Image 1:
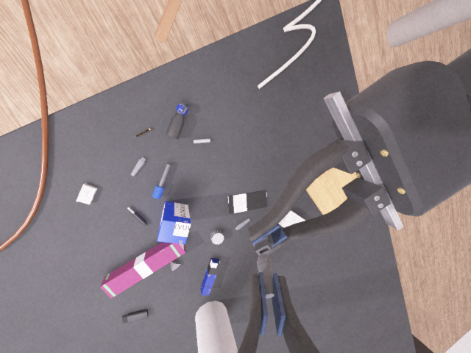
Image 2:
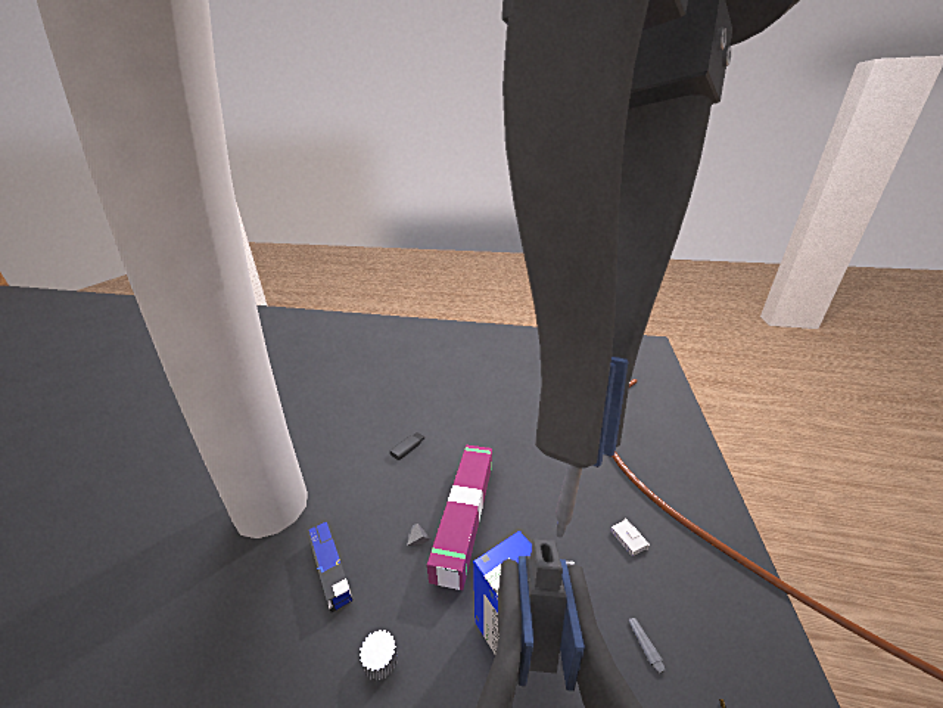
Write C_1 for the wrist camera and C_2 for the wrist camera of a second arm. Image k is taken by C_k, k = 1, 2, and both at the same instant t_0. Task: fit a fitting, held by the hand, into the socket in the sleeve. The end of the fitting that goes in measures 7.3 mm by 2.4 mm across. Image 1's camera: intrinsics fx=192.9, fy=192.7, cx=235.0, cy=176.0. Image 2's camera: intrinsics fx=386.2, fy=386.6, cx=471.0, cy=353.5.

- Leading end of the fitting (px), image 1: [262, 255]
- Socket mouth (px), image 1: [263, 251]
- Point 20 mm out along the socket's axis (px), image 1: [267, 272]
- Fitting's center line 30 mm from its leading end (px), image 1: [267, 289]
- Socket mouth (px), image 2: [546, 552]
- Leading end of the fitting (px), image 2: [559, 531]
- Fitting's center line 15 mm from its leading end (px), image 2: [571, 483]
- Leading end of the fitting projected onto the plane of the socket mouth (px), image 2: [557, 553]
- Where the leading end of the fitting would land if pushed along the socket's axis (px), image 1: [262, 248]
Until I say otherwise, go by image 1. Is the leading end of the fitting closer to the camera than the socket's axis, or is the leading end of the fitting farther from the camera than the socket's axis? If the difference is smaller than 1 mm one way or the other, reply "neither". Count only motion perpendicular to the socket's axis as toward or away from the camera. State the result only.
Closer
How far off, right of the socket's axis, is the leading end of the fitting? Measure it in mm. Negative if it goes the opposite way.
-1.2
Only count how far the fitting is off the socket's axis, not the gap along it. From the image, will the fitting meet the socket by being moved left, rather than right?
No
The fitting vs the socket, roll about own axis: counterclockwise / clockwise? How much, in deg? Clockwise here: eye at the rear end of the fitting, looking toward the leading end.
Clockwise, 15.0 degrees
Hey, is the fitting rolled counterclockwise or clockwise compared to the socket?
Clockwise
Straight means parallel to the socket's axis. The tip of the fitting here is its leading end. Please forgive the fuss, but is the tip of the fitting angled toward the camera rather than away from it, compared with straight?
No
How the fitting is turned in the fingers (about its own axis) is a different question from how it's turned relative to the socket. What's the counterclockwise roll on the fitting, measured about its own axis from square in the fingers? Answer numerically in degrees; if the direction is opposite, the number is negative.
23.1
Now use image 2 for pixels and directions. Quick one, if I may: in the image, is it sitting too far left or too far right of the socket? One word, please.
right
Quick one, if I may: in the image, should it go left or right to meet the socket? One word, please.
left
